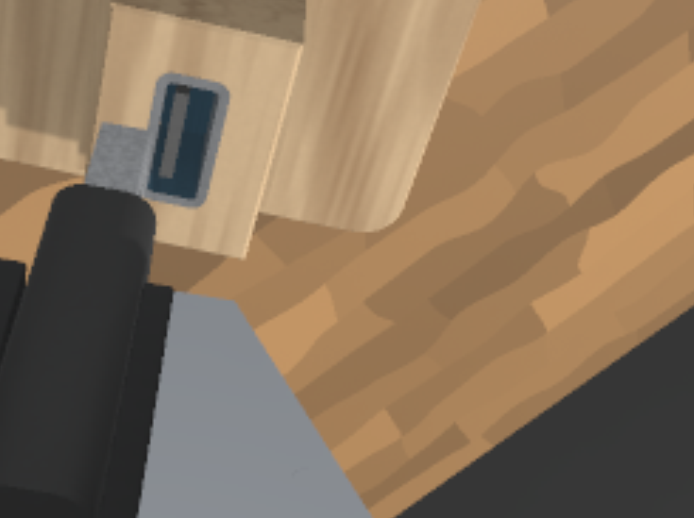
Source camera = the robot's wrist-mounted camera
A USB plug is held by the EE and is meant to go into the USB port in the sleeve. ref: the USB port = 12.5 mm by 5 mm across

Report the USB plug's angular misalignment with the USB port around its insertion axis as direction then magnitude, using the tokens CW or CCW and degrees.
CCW 3
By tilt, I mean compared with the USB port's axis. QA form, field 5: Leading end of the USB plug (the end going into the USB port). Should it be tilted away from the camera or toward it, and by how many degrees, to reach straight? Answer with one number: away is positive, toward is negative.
2°
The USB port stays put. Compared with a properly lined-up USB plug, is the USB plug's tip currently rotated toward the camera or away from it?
The tip is rotated 2° toward the camera.
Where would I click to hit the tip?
(120, 180)
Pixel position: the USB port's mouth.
(182, 143)
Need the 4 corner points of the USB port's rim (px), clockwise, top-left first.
(167, 81), (220, 92), (195, 200), (146, 190)
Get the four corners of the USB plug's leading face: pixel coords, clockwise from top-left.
(101, 119), (152, 129), (138, 235), (91, 227)
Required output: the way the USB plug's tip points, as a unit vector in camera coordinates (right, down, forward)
[0.10, -0.70, 0.71]
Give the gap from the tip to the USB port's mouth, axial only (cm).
0.9 cm
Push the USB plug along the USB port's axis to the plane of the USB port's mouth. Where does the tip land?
(133, 127)
